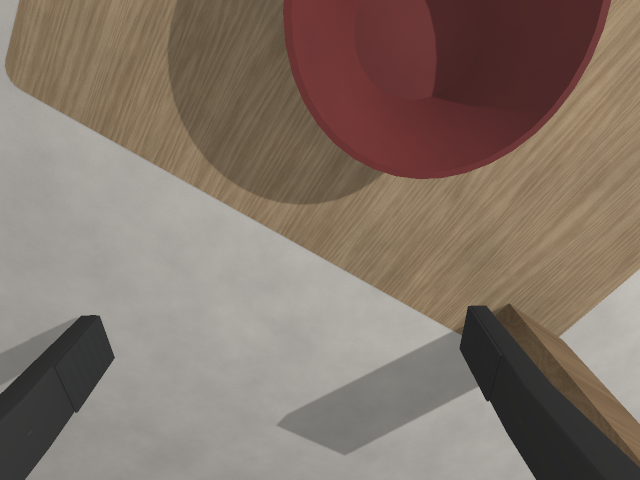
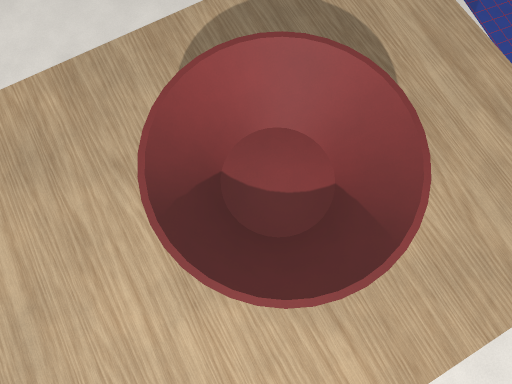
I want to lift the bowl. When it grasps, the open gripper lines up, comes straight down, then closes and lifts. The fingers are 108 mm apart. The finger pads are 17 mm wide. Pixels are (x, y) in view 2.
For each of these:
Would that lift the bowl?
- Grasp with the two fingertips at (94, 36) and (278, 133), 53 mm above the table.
No
